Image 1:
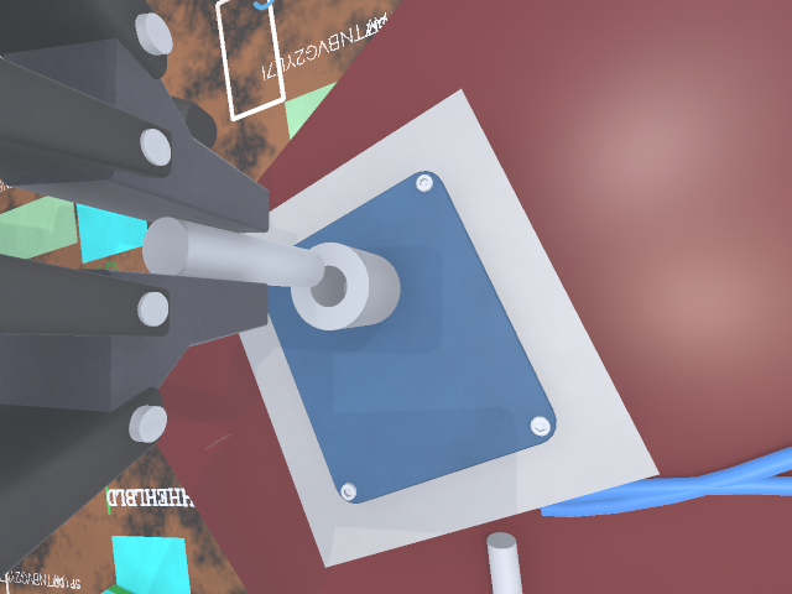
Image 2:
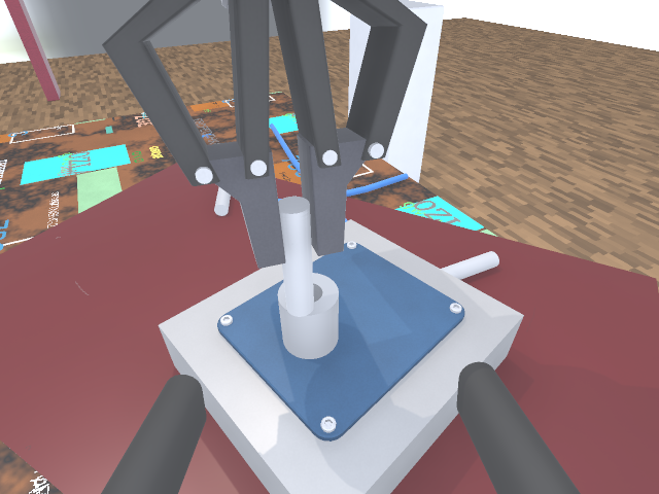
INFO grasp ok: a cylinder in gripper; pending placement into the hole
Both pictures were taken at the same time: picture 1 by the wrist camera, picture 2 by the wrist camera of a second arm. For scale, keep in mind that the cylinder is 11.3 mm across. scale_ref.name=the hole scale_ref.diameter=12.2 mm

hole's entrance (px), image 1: (328, 286)
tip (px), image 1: (308, 269)
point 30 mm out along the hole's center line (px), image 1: (261, 281)
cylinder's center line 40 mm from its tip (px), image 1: (201, 253)
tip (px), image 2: (300, 306)
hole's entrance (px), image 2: (308, 292)
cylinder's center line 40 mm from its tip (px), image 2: (294, 225)
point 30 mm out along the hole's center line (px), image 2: (305, 235)
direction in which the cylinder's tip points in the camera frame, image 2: [0.01, 0.79, 0.61]
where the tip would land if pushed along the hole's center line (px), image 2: (300, 306)
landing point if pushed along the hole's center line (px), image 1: (308, 269)
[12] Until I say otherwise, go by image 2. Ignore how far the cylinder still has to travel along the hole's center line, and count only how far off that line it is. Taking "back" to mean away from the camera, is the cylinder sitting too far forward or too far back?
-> too far forward
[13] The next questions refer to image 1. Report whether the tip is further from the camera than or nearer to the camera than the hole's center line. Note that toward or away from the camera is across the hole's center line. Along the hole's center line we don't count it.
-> further
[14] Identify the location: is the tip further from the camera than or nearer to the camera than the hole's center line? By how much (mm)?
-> further, 7.4 mm
